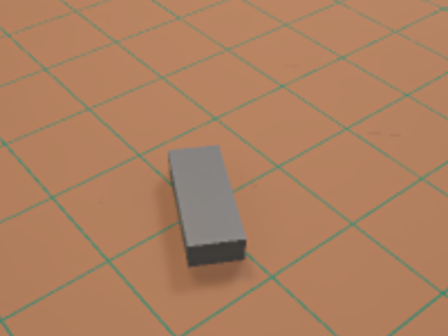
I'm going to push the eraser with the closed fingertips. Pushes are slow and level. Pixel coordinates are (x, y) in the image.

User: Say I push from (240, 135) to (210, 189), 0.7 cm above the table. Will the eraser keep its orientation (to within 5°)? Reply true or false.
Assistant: false
